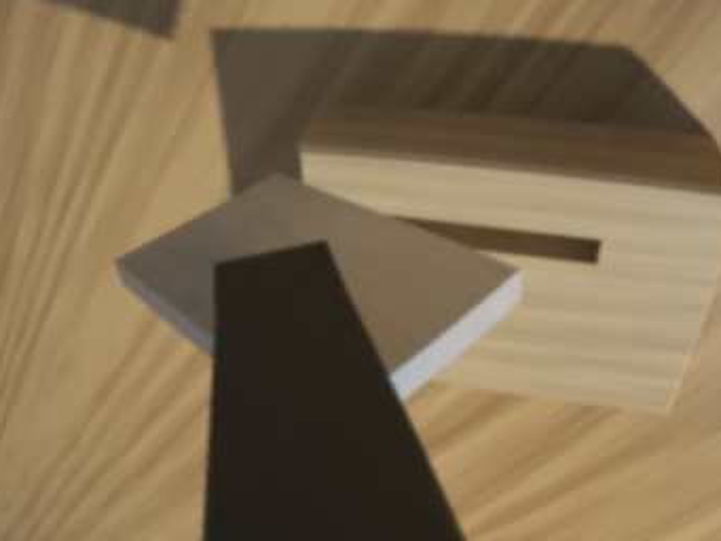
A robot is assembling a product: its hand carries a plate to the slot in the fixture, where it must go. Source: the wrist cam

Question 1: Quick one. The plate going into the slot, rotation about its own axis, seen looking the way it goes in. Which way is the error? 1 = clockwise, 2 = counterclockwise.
2

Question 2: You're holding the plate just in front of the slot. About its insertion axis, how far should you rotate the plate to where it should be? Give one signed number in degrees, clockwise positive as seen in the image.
+6°

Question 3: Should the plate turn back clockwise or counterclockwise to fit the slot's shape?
clockwise

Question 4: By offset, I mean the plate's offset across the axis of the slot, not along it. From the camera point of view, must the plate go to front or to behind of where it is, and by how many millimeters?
To behind, 11.5 mm

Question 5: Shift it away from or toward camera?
Away

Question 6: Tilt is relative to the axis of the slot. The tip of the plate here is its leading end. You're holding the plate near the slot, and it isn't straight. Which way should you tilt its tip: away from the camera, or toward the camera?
away

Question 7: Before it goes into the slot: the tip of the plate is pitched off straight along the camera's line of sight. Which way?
Toward the lens

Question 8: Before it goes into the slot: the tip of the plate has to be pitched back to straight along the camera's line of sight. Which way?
Away from the lens

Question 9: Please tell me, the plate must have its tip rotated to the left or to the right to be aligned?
To the left.

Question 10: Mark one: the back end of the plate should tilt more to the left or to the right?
right

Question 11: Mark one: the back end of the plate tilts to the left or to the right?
left

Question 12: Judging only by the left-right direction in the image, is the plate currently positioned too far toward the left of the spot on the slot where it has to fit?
Yes
